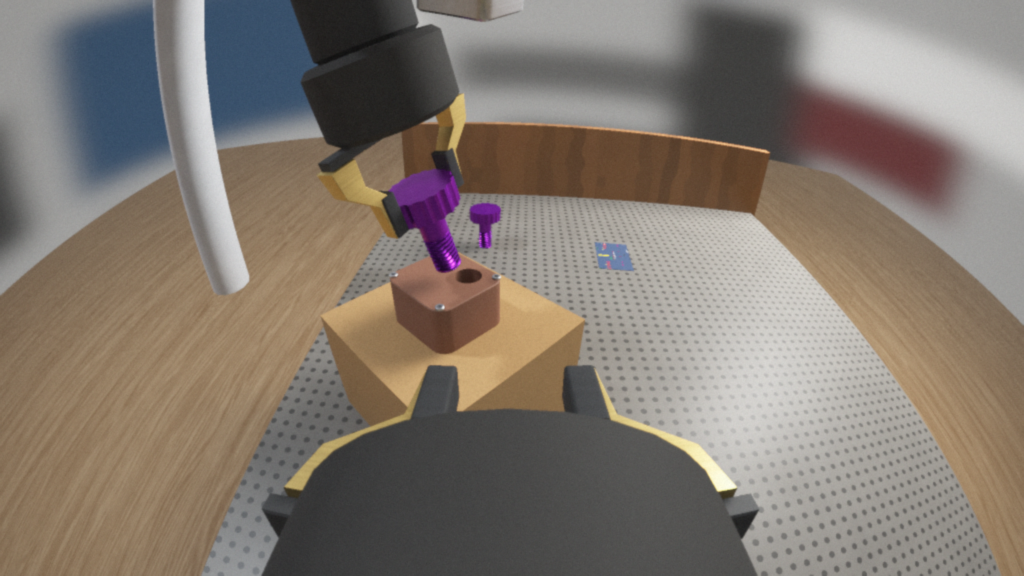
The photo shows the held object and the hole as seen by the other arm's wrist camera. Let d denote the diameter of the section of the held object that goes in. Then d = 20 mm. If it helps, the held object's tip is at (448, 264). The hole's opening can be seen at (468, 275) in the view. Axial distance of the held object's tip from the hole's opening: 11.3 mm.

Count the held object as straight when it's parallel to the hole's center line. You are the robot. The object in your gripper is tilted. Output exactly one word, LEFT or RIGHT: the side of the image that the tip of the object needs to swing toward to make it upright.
LEFT
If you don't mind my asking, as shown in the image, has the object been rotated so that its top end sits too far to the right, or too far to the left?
Its top end sits 15° too far to the left.
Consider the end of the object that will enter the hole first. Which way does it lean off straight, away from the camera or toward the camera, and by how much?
Away from the camera, 5°
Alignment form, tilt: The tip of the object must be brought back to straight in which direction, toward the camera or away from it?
The tip must be brought back 5° toward the camera.
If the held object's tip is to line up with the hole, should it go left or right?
Right
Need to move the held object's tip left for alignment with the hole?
No
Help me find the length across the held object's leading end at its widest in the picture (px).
25
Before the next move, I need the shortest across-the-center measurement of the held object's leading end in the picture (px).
14
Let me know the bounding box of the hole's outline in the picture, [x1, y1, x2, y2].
[454, 268, 482, 283]
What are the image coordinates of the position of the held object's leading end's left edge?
(436, 268)
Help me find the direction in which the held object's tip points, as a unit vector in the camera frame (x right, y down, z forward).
[0.22, 0.73, 0.64]
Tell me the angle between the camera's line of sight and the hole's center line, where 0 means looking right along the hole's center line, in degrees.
58
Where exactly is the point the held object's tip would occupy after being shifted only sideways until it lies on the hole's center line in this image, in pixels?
(467, 262)
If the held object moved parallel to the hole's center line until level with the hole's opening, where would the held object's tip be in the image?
(449, 278)
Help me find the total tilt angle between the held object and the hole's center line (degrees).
16
